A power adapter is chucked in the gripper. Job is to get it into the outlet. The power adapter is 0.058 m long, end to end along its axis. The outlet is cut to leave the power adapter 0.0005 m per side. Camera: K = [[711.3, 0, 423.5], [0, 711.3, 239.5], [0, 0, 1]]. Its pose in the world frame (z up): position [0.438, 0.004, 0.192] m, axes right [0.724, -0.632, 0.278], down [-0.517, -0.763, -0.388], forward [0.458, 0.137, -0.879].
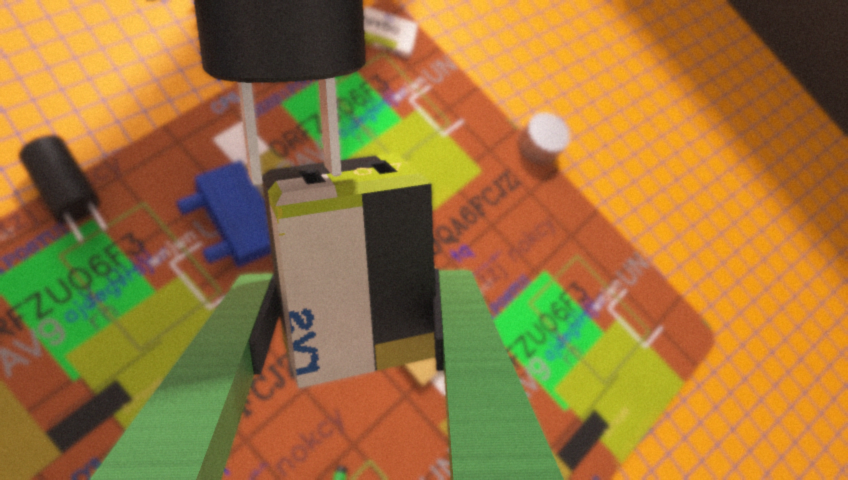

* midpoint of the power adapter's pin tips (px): (294, 176)
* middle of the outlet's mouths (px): (347, 171)
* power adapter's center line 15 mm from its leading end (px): (286, 83)
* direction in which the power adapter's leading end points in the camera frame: [0.02, 0.93, 0.37]
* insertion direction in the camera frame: [0.04, 0.92, 0.39]
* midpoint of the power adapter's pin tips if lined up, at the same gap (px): (346, 160)
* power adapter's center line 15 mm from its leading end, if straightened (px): (284, 84)
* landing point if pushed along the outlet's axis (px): (296, 188)
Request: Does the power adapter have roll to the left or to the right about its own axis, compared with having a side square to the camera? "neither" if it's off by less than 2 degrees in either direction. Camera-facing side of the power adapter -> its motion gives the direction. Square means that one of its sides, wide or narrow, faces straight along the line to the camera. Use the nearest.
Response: right
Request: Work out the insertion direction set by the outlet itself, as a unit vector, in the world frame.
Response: [-0.27, -0.67, -0.69]
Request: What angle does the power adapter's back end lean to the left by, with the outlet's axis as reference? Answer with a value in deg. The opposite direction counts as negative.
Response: -1
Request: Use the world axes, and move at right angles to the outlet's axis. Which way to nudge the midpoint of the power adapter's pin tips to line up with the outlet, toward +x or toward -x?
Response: +x
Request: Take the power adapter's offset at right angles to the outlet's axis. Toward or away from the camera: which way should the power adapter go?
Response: Away from the camera
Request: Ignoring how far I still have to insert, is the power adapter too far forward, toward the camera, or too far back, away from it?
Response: It's too far forward.
